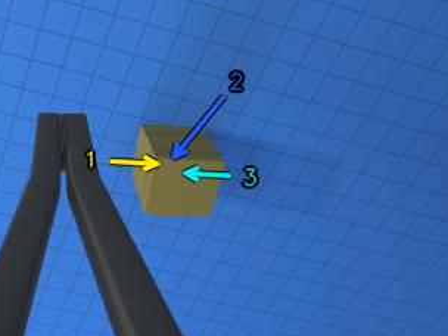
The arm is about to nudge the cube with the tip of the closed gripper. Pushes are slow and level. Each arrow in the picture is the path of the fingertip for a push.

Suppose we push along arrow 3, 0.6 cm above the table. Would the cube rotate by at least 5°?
Yes.

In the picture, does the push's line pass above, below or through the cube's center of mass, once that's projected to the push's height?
Below it

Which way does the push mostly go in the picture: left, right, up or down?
left

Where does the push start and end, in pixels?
From [229, 175] to [185, 173]
